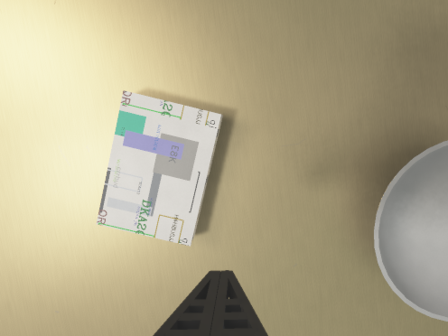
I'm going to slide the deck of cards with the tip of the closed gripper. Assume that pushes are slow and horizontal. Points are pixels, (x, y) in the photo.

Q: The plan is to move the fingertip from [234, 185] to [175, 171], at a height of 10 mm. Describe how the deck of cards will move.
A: It slides along with almost no turn.
